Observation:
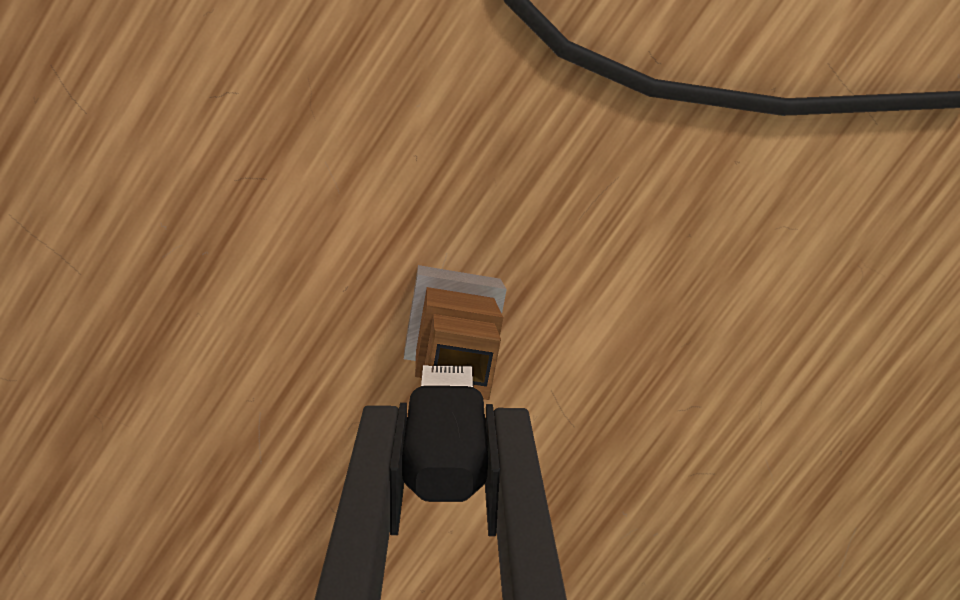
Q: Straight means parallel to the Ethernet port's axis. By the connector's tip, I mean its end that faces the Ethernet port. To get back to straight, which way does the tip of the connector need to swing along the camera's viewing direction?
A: Away from the camera

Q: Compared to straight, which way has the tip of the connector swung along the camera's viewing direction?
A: Toward the camera

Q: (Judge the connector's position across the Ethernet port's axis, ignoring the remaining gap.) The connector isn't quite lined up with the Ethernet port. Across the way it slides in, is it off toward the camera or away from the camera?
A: away

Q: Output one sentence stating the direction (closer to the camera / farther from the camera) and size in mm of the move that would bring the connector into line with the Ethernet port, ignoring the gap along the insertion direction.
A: Move it 2.3 mm closer to the camera.

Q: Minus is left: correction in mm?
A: 4.0 mm

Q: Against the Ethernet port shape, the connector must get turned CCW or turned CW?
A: CW

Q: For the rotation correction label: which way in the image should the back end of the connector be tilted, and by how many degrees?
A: Right, 4°
